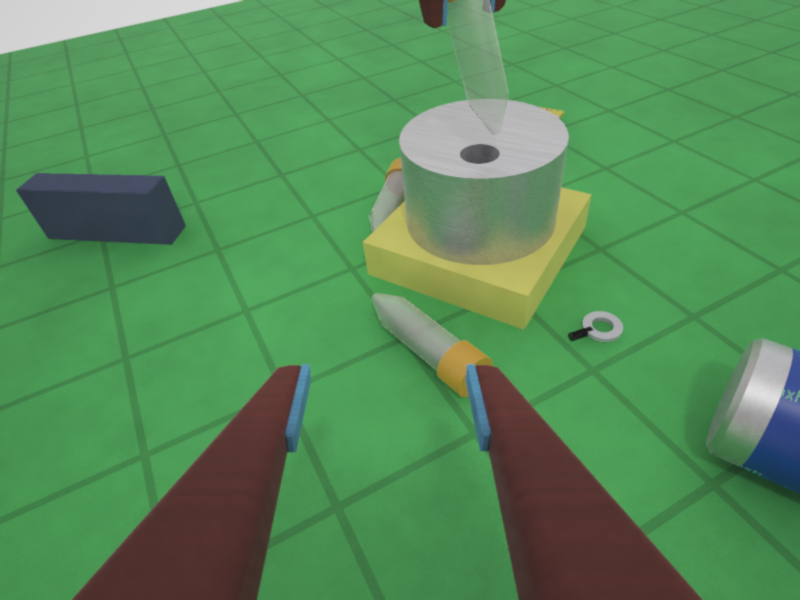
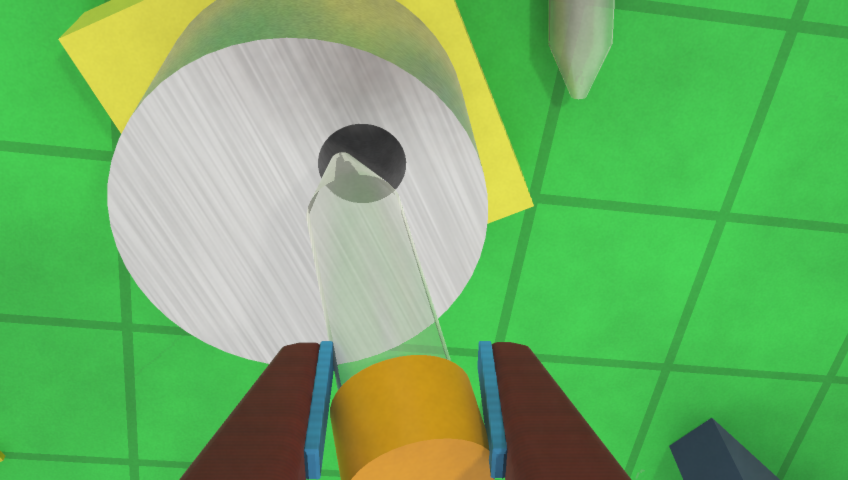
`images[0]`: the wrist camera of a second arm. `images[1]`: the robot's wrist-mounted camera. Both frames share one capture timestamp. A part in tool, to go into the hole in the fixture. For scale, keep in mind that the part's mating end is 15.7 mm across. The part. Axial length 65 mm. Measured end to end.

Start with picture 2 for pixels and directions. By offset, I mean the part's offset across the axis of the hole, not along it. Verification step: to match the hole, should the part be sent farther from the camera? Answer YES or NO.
YES

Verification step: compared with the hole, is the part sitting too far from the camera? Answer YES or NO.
NO

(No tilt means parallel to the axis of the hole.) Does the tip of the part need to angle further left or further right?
Further right

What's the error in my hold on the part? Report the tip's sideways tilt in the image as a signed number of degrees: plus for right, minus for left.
-10.1°

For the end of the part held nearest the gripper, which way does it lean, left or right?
right

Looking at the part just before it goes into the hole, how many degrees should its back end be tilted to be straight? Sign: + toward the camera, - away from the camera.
+10.7°

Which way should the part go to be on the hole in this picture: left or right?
right

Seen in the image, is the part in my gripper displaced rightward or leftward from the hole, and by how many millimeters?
Leftward, 3.8 mm
